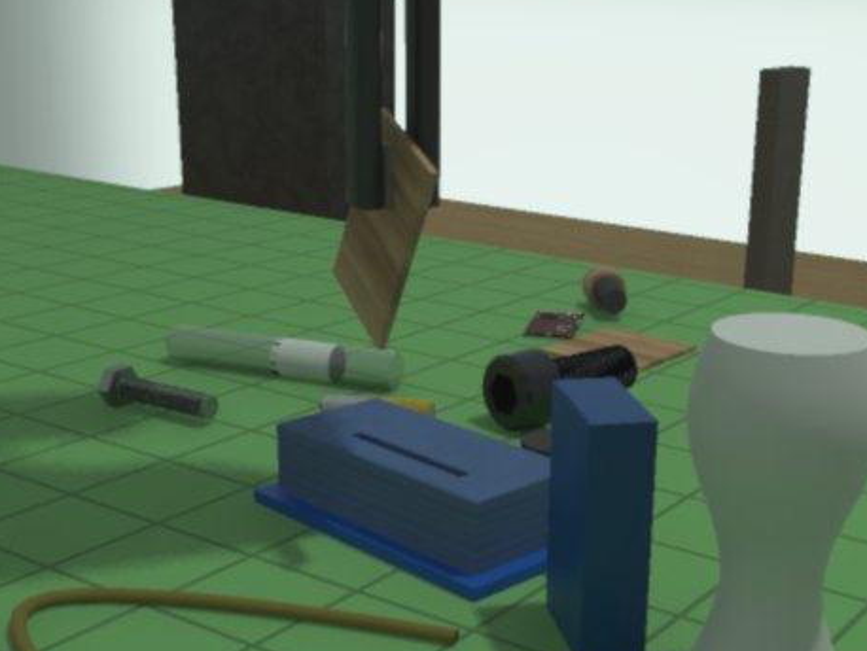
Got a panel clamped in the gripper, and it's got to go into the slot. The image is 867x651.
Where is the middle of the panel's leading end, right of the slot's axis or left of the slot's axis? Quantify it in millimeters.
Left, 15.0 mm
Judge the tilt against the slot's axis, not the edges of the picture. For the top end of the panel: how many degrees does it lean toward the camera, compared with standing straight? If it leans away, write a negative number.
+10°
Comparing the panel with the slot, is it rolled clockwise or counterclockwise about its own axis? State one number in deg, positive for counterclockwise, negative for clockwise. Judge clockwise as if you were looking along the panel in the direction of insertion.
-22
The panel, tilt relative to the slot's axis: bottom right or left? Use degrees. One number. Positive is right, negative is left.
-16
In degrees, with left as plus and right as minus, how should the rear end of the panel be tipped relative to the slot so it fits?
+16°
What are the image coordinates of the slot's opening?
(407, 452)
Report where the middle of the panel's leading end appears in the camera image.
(357, 309)
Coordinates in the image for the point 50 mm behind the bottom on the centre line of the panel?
(401, 158)
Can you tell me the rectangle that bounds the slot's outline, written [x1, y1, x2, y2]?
[348, 431, 470, 476]
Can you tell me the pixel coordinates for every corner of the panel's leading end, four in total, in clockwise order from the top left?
(332, 272), (340, 273), (385, 350), (376, 349)
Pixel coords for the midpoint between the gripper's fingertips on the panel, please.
(394, 204)
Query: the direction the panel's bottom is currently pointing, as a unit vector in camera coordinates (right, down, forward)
[-0.32, 0.85, 0.42]
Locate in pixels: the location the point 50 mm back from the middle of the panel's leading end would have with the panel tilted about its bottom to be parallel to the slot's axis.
(354, 145)
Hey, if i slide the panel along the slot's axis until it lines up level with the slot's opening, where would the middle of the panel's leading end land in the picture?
(359, 450)
